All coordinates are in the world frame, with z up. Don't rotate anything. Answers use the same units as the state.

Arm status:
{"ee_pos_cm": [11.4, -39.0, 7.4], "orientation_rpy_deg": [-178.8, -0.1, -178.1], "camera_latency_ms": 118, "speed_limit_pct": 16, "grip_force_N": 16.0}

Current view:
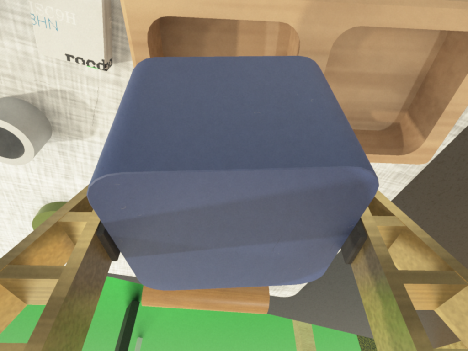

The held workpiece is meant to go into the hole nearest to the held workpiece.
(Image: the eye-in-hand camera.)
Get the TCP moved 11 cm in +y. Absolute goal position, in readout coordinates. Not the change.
[11.4, -28.0, 7.4]
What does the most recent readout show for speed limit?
16%
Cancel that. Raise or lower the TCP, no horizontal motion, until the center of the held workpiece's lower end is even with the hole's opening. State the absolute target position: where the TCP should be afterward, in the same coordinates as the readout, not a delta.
[11.4, -39.0, 4.6]
